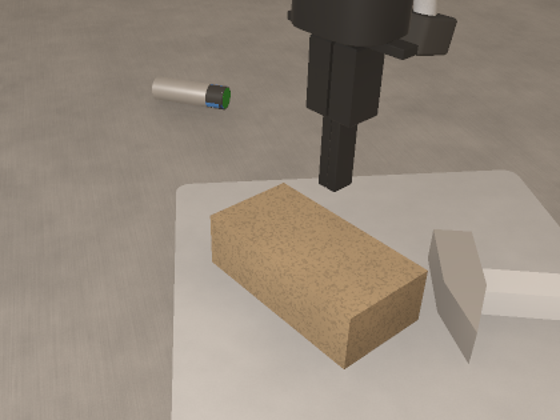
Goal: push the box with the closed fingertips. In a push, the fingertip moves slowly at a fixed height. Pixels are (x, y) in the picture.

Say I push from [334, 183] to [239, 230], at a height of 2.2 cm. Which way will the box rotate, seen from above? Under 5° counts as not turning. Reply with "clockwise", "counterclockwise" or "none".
counterclockwise

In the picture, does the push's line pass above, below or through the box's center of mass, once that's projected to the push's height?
Above it

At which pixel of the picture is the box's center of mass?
[310, 265]

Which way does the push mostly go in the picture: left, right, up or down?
left
